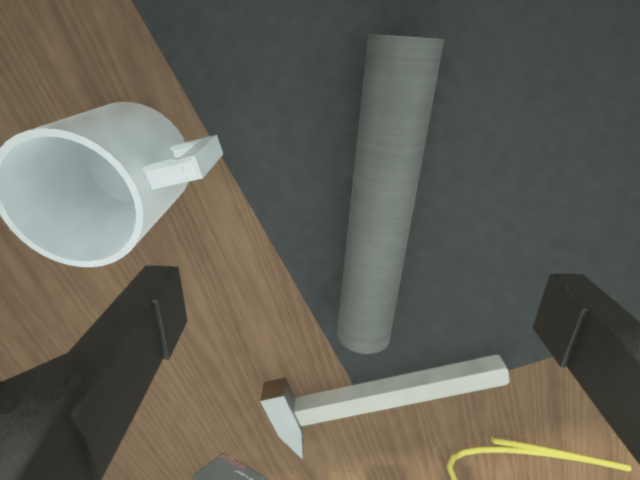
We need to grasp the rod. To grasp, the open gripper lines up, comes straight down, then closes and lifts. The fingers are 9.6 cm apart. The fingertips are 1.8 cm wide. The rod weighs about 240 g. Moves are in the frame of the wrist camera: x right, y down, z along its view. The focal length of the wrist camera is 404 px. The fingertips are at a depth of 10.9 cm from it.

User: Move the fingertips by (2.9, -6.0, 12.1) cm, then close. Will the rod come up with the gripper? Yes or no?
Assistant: No
